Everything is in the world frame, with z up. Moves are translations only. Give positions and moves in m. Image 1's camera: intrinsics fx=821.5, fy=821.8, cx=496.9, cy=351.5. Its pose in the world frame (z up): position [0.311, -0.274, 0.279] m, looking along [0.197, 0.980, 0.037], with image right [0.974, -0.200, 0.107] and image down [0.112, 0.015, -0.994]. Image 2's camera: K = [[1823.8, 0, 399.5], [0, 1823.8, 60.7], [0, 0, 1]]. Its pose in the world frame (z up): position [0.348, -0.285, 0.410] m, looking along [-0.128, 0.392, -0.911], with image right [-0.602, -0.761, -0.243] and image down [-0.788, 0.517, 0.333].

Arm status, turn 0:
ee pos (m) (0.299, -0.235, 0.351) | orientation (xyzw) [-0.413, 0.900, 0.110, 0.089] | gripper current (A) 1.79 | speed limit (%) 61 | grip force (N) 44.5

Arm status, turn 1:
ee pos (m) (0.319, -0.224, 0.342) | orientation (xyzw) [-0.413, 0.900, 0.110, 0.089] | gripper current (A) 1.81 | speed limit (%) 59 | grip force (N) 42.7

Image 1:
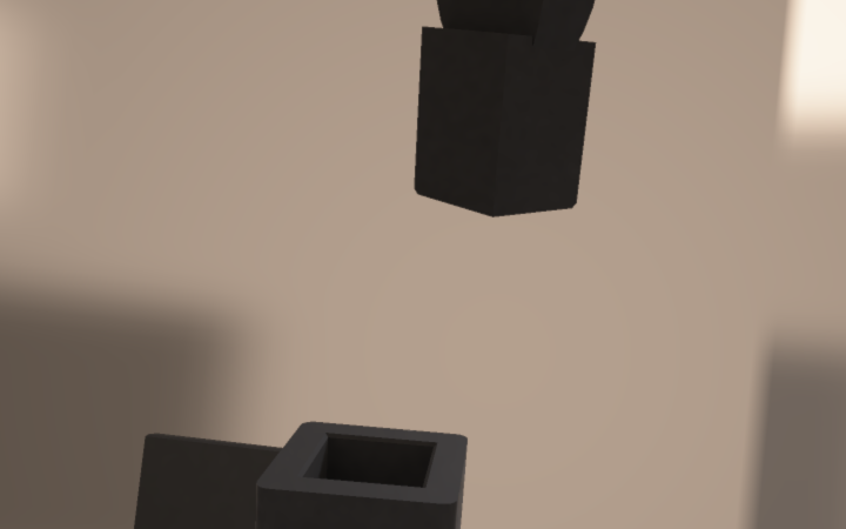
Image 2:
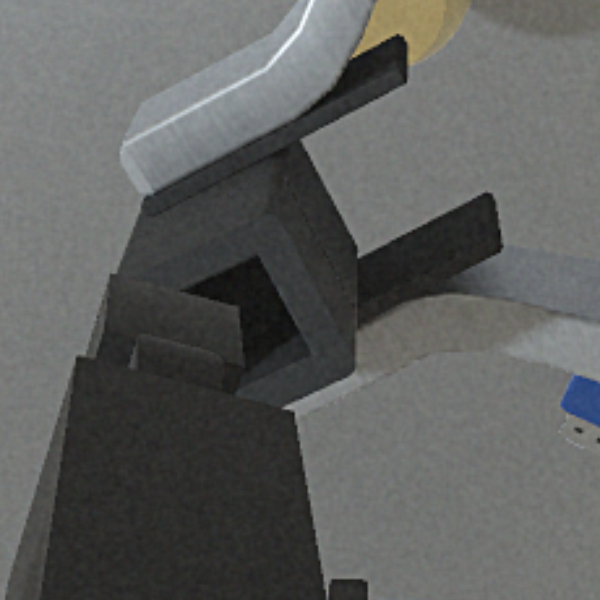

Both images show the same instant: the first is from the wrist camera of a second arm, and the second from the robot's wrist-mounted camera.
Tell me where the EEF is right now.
(0.319, -0.224, 0.342)

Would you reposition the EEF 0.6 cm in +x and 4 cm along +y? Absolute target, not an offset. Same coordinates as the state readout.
(0.325, -0.184, 0.342)

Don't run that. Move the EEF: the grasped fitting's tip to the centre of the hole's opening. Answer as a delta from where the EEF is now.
(-0.008, 0.009, -0.024)

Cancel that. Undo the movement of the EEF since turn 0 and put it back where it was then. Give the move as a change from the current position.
(-0.020, -0.011, 0.009)
